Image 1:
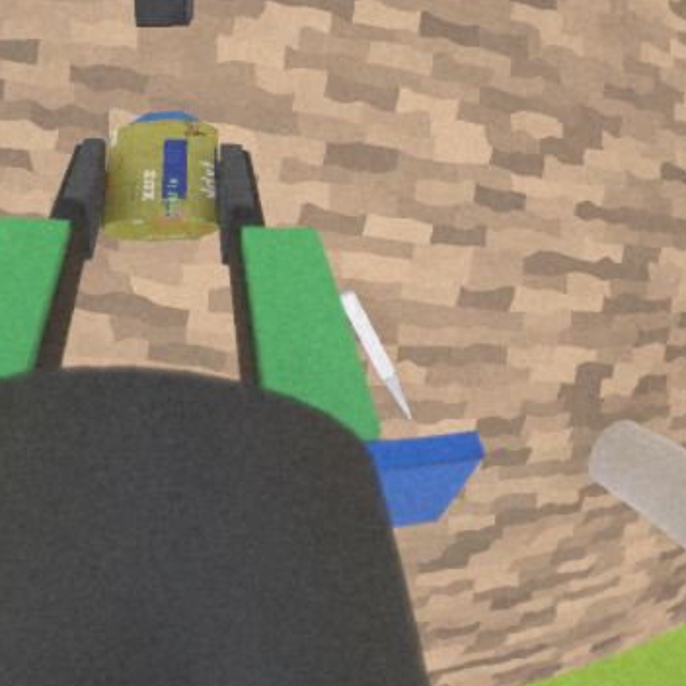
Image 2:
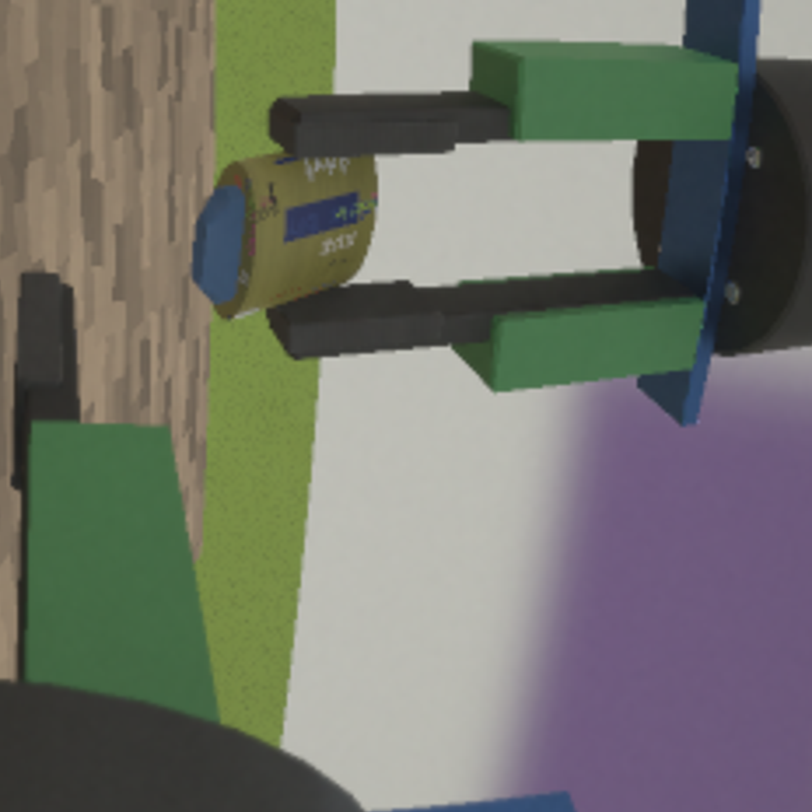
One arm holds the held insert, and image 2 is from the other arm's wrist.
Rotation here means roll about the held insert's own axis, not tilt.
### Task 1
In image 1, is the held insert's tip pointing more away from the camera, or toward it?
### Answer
away
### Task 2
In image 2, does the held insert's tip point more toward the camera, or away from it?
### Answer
toward
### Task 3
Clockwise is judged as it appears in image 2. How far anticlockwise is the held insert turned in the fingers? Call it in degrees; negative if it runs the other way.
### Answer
-8.7
